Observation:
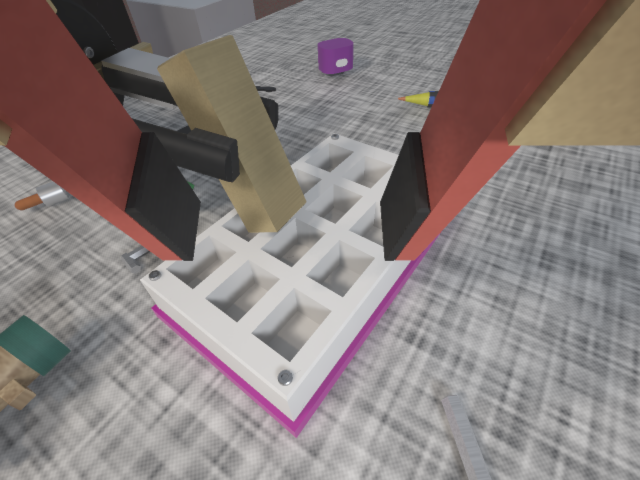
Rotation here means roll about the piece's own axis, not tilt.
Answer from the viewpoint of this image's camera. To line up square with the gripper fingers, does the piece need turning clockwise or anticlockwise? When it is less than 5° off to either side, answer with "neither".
anticlockwise
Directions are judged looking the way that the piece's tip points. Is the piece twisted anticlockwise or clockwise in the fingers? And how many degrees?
9° clockwise
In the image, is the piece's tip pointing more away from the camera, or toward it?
away
